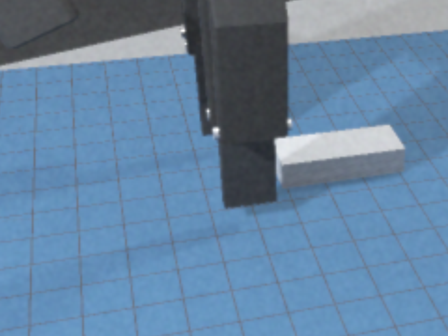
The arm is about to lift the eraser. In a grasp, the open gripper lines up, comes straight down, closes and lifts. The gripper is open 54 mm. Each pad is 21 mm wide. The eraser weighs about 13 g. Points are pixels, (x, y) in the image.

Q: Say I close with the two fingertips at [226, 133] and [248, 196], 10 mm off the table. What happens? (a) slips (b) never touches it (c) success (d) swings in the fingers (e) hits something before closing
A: b
